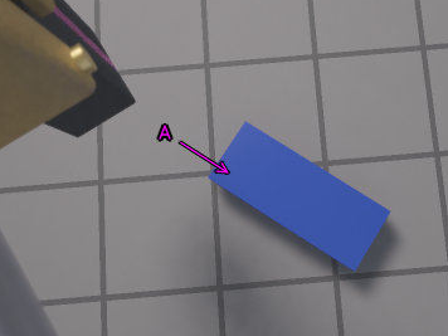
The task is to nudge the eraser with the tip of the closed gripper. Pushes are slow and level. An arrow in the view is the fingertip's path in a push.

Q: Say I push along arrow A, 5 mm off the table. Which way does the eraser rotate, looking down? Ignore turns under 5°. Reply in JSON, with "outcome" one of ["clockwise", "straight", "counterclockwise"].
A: {"outcome": "straight"}
